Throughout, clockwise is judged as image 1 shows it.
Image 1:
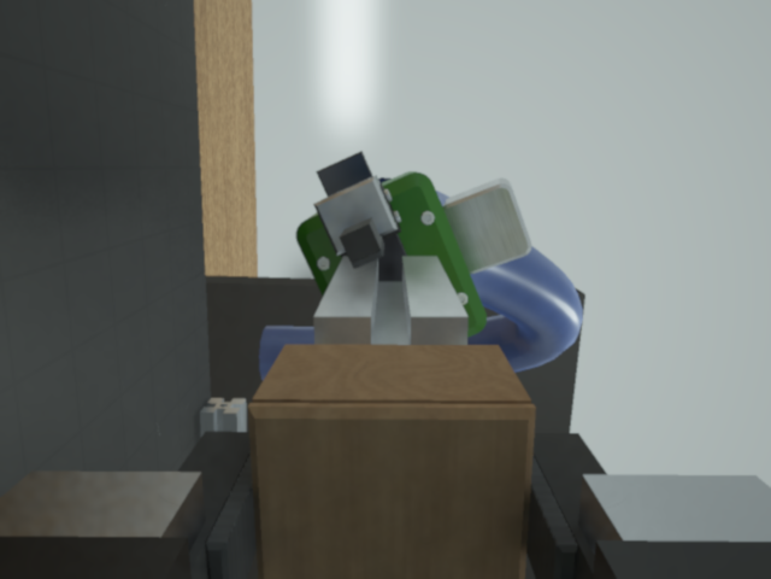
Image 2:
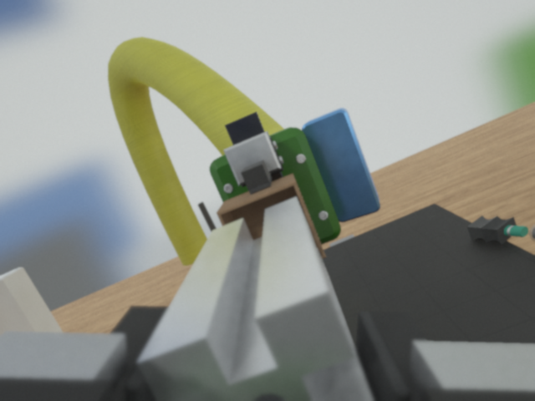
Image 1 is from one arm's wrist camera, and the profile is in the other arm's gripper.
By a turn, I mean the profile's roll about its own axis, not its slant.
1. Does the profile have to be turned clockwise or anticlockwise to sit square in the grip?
Anticlockwise
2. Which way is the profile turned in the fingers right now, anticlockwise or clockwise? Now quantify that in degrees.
23.5° clockwise
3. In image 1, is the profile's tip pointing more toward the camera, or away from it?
Toward
